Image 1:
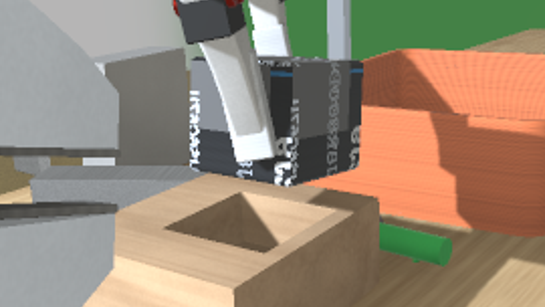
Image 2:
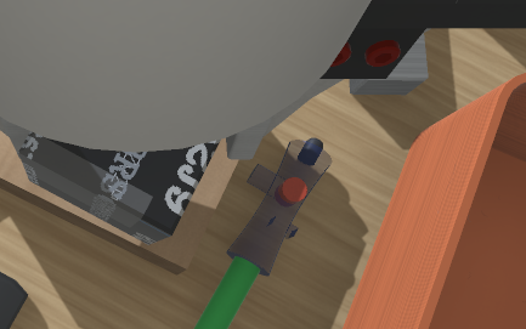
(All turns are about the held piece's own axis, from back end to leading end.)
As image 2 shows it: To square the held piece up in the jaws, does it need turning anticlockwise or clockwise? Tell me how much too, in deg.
anticlockwise, 28 deg

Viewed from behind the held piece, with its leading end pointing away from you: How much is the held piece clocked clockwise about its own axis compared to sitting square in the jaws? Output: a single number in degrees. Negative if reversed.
+28

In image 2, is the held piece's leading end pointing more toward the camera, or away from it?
away
